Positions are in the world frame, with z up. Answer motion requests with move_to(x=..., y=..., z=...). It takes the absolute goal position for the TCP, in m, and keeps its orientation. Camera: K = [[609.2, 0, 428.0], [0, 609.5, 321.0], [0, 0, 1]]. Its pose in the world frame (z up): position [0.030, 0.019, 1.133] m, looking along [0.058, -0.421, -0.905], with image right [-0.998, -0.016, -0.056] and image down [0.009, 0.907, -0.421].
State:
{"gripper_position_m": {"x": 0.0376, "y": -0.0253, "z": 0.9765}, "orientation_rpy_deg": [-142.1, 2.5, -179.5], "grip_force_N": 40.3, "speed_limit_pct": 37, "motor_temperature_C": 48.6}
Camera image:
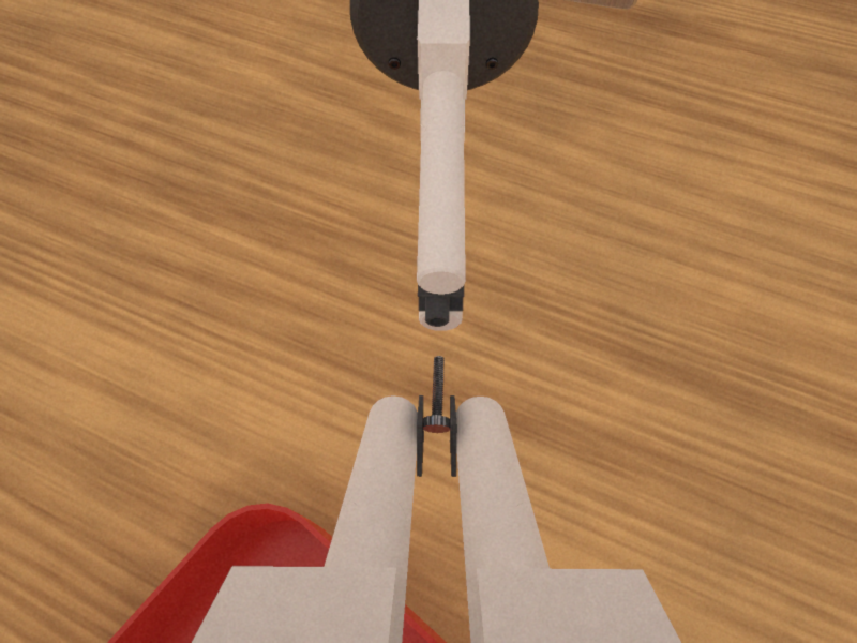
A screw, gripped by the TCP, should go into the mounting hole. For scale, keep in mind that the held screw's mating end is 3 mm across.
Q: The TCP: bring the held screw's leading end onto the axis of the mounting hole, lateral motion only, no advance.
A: move_to(x=0.0383, y=-0.0252, z=0.9743)
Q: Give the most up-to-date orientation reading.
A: [-142.1, 2.5, -179.5]
